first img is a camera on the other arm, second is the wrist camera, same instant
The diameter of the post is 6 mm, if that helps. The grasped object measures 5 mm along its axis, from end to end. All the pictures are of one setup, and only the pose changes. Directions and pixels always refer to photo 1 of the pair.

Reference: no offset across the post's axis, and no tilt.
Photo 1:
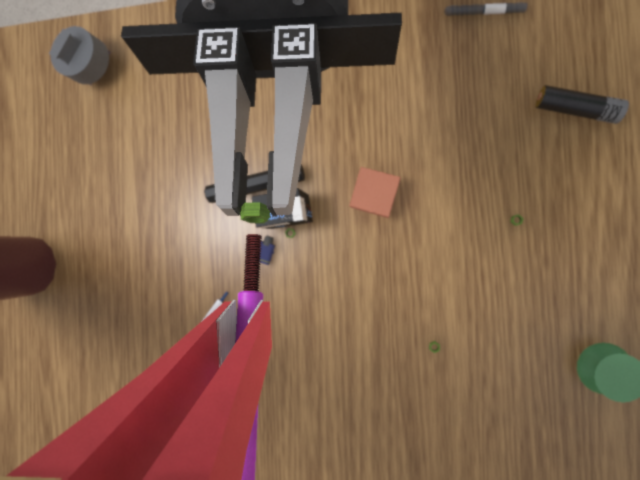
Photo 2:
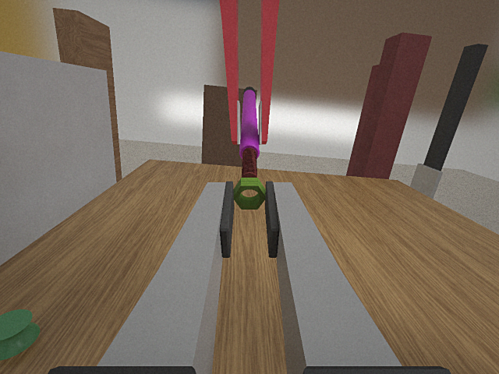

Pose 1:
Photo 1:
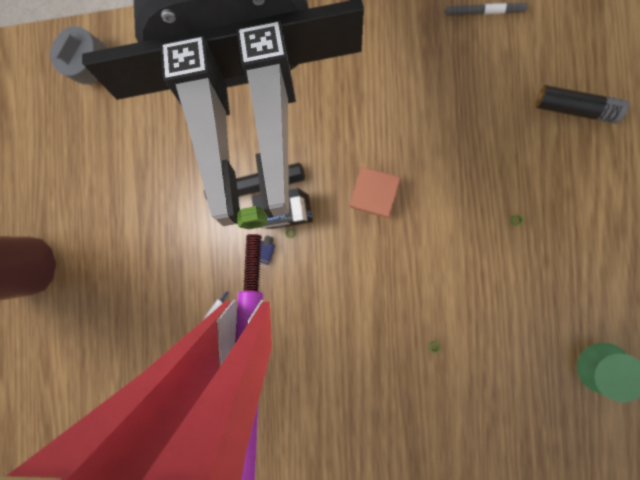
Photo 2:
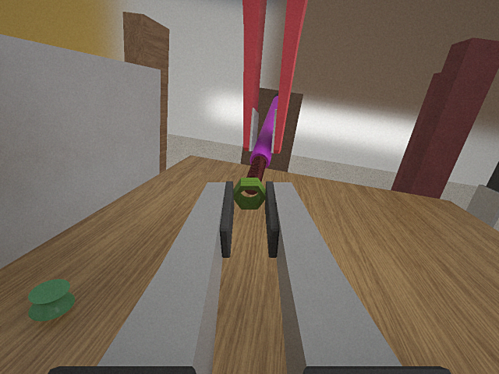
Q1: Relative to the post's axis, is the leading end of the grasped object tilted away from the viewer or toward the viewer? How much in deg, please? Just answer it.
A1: Toward, 3°
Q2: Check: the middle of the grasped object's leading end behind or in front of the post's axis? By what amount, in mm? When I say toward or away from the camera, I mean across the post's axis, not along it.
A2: In front, 2 mm
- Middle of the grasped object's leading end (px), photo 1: [253, 224]
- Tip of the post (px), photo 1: [254, 235]

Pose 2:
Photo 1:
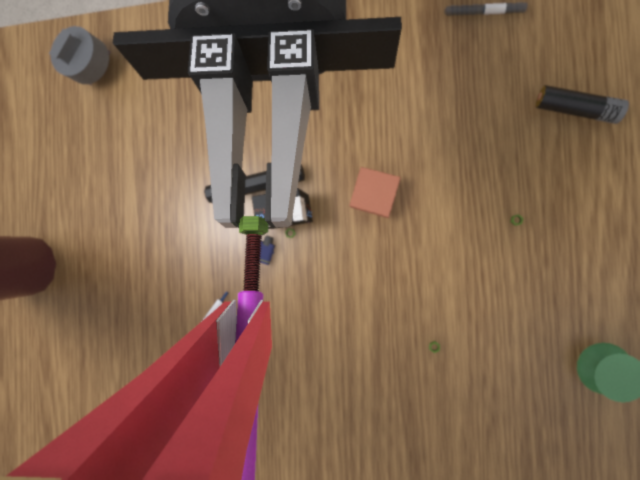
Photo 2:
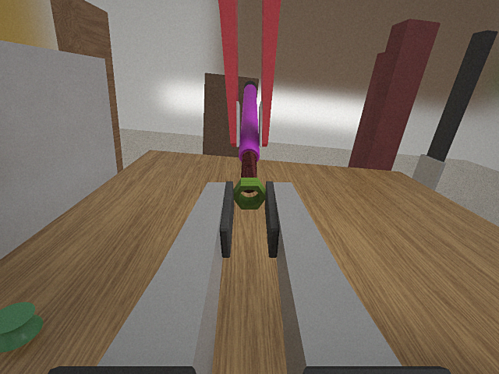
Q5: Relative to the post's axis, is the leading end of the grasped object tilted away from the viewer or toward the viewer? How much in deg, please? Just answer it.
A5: Away, 2°
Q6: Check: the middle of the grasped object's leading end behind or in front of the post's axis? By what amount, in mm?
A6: 0 mm
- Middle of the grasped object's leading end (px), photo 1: [253, 232]
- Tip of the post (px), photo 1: [254, 235]
